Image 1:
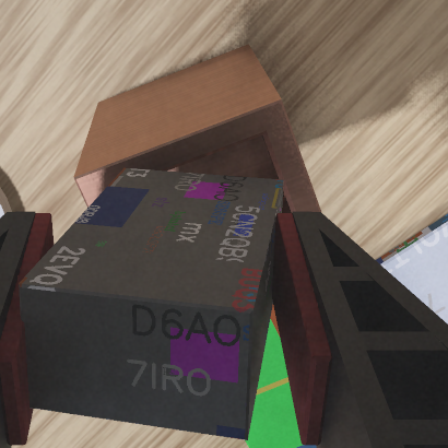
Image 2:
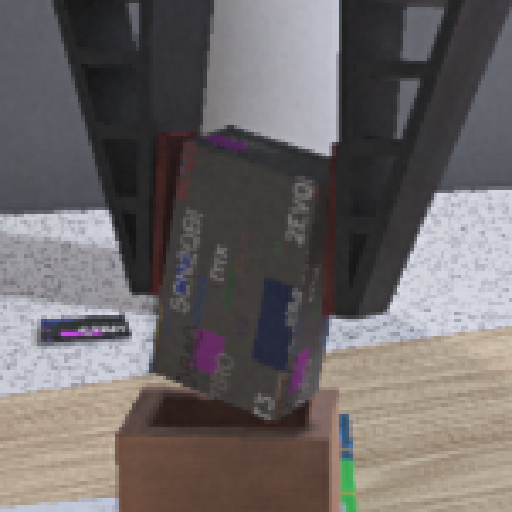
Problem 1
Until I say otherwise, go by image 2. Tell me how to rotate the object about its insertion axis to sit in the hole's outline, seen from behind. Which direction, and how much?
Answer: Counterclockwise, 22 degrees
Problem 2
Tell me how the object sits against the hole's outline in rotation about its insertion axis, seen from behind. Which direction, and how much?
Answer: Clockwise, 22 degrees
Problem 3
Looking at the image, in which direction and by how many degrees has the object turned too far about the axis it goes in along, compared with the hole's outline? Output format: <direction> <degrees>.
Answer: clockwise 22
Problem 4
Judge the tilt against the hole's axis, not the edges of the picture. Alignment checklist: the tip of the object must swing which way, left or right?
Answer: right
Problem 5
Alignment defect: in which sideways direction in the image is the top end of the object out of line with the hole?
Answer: Right
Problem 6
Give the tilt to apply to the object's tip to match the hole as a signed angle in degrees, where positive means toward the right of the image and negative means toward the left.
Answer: +10°
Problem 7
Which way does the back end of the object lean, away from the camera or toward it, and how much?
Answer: Toward the camera, 8 degrees.
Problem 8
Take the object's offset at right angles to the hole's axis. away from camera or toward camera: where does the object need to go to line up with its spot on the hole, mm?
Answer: away from camera, 1 mm
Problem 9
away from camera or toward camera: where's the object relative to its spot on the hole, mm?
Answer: toward camera, 1 mm
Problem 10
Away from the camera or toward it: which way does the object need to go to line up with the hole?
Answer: away
